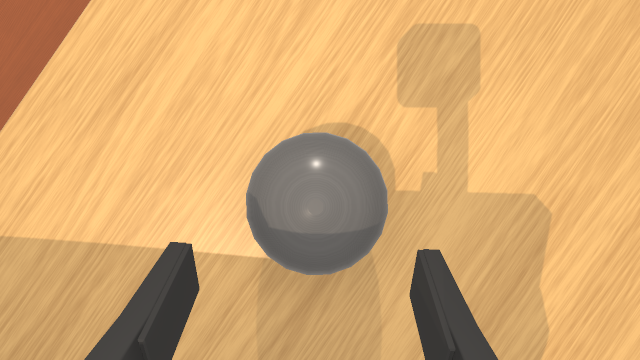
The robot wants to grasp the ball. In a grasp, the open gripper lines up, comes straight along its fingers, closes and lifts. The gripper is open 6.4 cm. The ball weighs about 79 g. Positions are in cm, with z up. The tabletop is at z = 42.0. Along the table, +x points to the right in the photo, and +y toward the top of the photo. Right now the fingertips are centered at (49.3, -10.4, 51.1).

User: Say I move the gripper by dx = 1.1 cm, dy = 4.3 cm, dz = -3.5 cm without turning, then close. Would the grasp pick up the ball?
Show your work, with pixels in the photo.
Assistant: Open fingertips: (253, 137) and (418, 142)
Their height above the table: 5.6 cm
Way in: clear.
The fingers overlap it by 1.1 cm from their tips.
They meet a corner or a slope.
That's too steep for friction to hold.
Answer: No.

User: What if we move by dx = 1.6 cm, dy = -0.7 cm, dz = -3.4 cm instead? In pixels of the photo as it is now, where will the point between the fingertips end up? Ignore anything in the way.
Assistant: (349, 268)

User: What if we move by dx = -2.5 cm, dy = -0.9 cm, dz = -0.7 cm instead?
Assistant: (225, 293)
